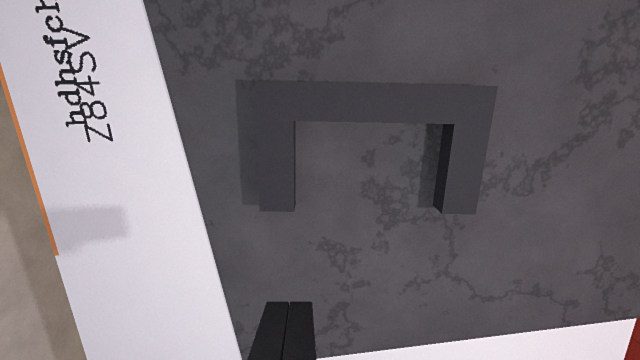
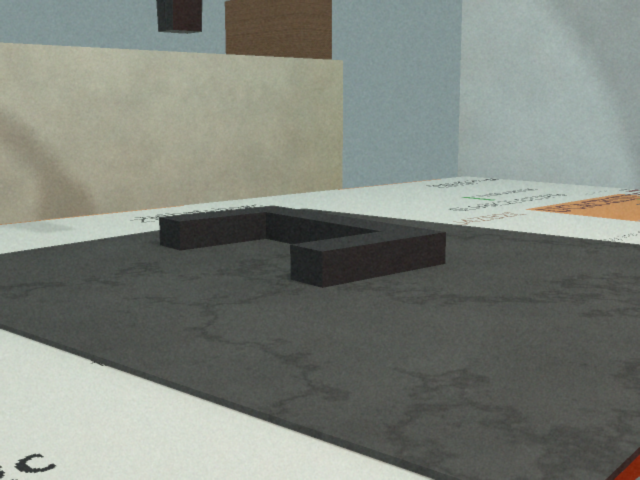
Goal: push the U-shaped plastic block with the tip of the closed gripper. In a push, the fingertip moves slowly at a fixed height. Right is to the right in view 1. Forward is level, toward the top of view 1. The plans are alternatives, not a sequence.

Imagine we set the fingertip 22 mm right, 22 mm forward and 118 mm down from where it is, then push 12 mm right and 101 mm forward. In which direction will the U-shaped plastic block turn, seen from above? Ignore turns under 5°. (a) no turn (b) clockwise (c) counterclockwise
b

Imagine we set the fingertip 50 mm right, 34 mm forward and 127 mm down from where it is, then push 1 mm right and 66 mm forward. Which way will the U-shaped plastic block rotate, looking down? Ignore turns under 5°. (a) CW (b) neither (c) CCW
b

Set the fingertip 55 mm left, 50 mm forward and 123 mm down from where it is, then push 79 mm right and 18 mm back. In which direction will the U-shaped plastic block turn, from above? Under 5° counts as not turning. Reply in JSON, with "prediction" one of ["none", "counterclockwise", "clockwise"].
{"prediction": "counterclockwise"}

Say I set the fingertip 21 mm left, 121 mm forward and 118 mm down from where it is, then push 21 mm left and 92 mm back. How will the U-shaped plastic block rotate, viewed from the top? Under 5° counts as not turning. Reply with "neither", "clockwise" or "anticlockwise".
anticlockwise

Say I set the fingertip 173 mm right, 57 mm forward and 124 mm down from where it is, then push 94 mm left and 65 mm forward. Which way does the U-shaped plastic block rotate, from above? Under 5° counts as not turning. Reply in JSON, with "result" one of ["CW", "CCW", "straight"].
{"result": "CCW"}
